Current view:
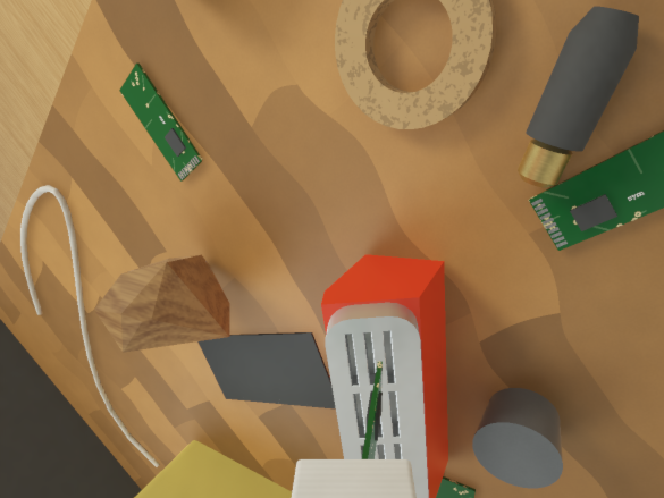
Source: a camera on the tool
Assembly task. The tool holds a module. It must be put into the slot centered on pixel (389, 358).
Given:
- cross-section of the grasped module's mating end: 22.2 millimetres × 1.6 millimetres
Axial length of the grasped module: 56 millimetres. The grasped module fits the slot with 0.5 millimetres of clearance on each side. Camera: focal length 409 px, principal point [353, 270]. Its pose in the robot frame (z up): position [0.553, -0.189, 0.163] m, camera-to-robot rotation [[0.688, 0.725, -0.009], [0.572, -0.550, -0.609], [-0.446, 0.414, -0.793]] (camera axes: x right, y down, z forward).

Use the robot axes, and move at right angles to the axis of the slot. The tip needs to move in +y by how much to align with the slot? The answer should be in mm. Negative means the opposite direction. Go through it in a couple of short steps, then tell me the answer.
Move right ≈ 3.7 mm, along [0.67, 0.63, -0.40]
Move away from the camera ≈ -3.1 mm, along [0.69, -0.72, 0.02]
y: 3.7 × 0.63 + -3.1 × -0.72 = 4.6 mm
=> 4.6
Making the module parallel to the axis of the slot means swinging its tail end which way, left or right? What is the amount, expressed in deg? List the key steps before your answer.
Tip at [379, 386]
20 mm back along its center line: [372, 433]
If it were straight, that would be at [379, 431]
The difference has a component of 7.6 px left
At about 3.35 px/mm, that's 7.6 / 3.35 = 2.3 mm
Its tail end leans asin(2.3 / 20) = 7° that way, so its tip points right
=> 7° right
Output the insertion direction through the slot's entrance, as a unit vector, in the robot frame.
[-0.28, -0.29, -0.91]
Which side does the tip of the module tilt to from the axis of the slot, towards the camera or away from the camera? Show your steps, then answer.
Tip at [379, 386]
20 mm back along its center line: [372, 433]
If it were straight, that would be at [379, 431]
The difference has a component of 2.3 px away from the camera
At about 2.49 px/mm, that's 2.3 / 2.49 = 0.9 mm
Its tail end leans asin(0.9 / 20) = 3° that way, so its tip points towards the camera
=> Towards
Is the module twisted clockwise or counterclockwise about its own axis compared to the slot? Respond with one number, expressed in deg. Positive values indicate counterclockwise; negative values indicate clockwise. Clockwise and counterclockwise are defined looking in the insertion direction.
-6
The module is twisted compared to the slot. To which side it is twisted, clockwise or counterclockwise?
Clockwise
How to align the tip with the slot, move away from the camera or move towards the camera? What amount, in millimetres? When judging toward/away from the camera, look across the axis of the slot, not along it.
3.1 mm towards
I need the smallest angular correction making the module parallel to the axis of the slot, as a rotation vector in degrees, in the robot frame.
[-6, 3, 1]
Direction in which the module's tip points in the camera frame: [0.16, -0.46, 0.87]
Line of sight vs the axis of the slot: 37°
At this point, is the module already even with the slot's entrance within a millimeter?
No
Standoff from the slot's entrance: 11.2 mm
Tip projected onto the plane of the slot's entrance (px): [379, 365]
